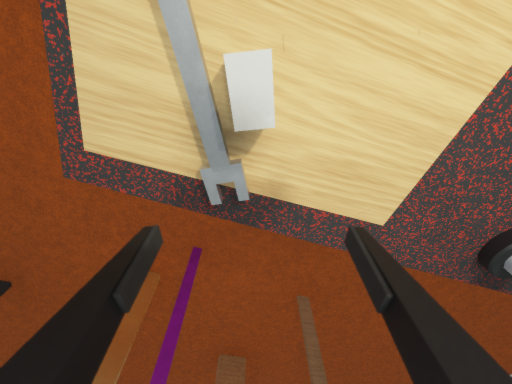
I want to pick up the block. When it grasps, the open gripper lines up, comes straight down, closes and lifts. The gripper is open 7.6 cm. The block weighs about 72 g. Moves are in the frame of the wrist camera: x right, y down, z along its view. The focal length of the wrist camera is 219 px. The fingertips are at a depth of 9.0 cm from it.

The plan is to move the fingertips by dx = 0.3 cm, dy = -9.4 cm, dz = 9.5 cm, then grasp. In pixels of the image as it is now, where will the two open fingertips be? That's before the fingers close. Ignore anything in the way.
(213, 101) and (303, 102)

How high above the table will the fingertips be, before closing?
2.9 cm

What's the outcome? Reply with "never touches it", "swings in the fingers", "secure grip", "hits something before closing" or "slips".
secure grip
